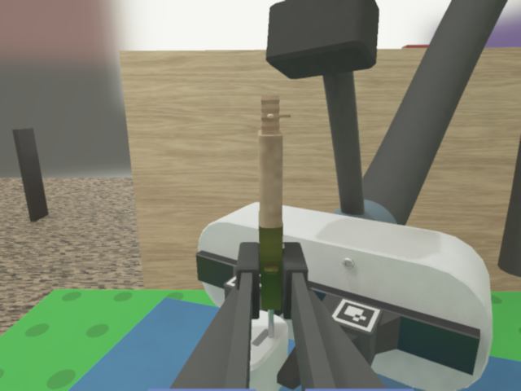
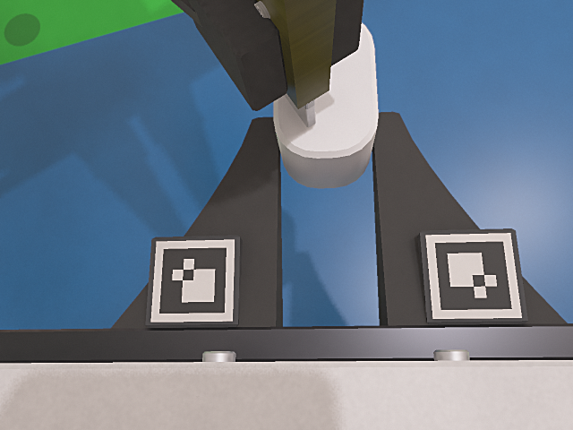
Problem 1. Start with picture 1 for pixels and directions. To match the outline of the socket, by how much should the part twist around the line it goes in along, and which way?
Clockwise, 32°.
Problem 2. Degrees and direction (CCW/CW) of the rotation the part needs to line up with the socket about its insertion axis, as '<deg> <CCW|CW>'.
32 CW
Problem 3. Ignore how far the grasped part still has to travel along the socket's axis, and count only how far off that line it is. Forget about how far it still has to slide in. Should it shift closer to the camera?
Yes
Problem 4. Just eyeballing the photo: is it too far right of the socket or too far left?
It's too far right.
